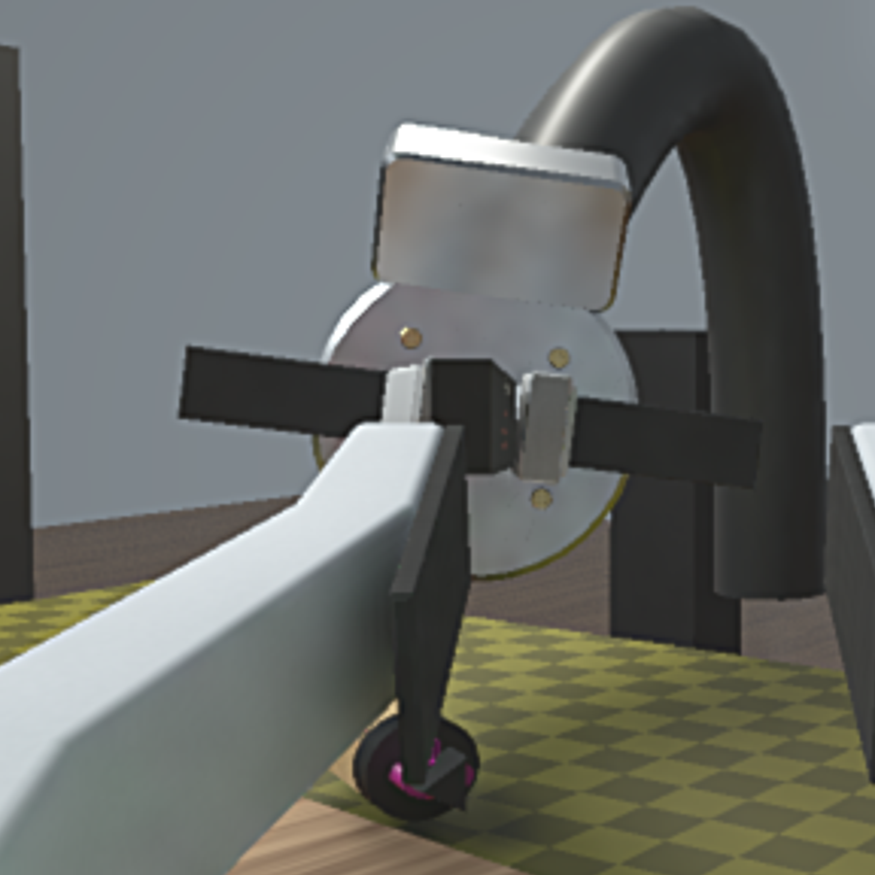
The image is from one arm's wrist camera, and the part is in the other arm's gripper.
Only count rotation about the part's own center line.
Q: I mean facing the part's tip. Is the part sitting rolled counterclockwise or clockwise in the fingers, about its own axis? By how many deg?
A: Counterclockwise, 7 degrees
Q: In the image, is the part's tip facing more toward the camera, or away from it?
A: Toward
